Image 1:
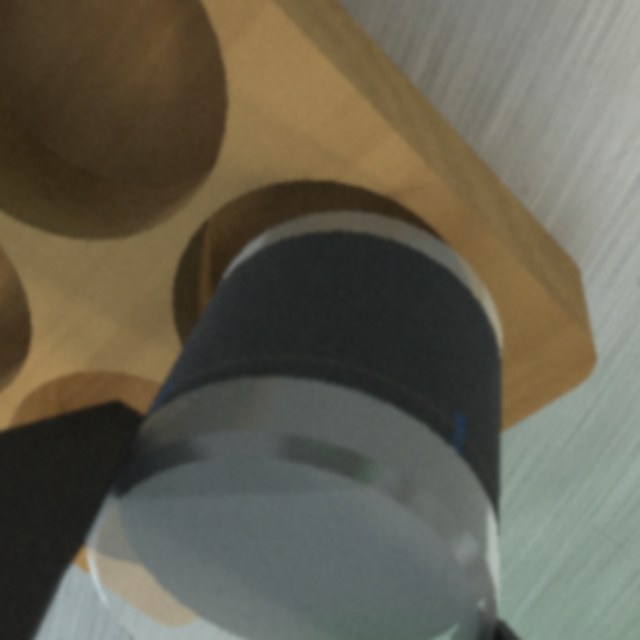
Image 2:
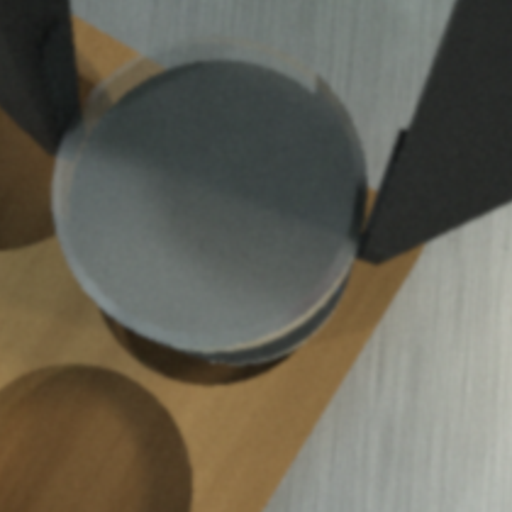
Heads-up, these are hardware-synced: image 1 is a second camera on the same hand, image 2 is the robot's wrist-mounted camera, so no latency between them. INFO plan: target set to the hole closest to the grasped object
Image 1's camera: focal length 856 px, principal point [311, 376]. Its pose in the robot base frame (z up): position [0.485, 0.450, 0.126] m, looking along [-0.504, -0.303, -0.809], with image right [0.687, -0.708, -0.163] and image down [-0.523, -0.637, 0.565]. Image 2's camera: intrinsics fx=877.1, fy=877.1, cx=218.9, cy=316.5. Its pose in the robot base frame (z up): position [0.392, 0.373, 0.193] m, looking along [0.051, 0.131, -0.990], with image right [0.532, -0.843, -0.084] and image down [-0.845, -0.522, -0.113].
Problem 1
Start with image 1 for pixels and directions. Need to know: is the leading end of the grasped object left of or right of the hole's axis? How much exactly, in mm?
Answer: Right, 6.7 mm

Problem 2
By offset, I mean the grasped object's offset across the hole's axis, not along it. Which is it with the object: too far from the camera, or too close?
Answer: Too close to the camera, 2.0 mm.

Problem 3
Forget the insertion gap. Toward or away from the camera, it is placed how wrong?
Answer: Too much toward the camera
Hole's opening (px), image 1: [320, 325]
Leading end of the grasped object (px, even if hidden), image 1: [354, 340]
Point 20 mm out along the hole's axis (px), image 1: [301, 387]
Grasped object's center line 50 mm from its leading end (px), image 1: [298, 543]
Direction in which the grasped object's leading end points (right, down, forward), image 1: [0.19, -0.57, 0.80]
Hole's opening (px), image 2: [210, 264]
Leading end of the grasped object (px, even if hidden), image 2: [238, 251]
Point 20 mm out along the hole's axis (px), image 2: [202, 248]
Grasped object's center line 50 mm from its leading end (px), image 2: [213, 201]
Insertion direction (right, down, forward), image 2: [0.08, 0.11, 0.99]
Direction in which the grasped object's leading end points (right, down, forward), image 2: [0.11, 0.10, 0.99]
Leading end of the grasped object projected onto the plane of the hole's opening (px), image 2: [239, 255]
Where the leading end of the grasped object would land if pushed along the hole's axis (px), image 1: [358, 325]
